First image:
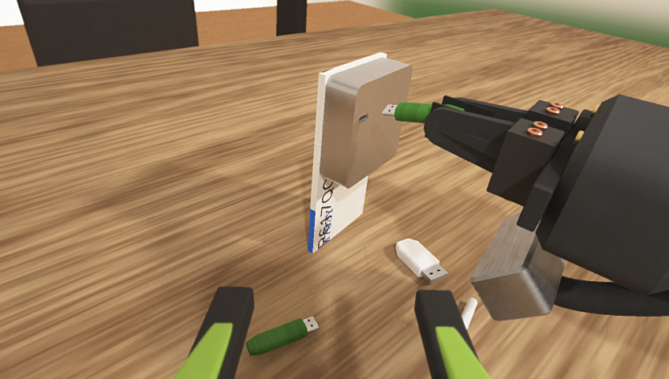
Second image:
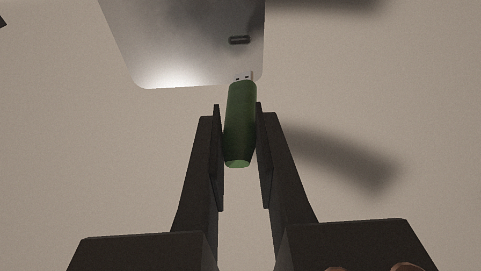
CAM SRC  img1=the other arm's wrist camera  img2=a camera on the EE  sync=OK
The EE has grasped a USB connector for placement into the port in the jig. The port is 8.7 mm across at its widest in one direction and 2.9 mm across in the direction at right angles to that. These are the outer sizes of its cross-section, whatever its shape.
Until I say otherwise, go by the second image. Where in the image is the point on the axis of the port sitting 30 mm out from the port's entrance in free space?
(244, 77)
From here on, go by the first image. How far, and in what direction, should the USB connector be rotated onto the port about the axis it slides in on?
17 degrees clockwise
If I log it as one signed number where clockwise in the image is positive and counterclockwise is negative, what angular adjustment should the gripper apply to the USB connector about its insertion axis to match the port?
17°
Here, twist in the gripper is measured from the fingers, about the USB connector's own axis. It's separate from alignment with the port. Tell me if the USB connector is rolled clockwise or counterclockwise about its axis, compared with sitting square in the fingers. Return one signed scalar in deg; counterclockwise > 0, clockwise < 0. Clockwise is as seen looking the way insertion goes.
18
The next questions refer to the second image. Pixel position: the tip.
(243, 74)
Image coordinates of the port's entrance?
(239, 40)
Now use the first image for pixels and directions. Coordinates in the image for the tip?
(385, 110)
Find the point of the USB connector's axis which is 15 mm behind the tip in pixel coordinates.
(414, 112)
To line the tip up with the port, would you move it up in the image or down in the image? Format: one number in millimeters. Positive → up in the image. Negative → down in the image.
-7
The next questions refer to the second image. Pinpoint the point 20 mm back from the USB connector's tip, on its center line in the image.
(240, 115)
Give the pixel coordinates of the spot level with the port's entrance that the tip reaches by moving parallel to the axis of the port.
(242, 60)
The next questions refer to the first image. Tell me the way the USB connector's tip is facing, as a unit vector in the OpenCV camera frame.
[-0.85, -0.16, 0.49]
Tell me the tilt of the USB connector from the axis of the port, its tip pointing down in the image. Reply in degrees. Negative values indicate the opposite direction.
14
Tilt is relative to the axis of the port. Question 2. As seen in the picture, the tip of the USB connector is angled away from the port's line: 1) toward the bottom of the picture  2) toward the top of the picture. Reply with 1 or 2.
1
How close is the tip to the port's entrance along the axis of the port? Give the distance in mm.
12 mm
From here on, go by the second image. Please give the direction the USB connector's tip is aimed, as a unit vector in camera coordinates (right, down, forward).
[0.06, -0.83, 0.55]
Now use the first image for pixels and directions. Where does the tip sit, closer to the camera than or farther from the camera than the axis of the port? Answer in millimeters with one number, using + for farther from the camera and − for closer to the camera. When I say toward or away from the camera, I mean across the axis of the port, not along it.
-4
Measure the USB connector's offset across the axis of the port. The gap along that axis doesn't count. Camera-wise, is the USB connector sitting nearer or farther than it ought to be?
nearer
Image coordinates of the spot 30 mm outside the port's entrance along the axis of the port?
(414, 137)
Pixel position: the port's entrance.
(363, 118)
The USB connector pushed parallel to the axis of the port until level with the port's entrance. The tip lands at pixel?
(364, 103)
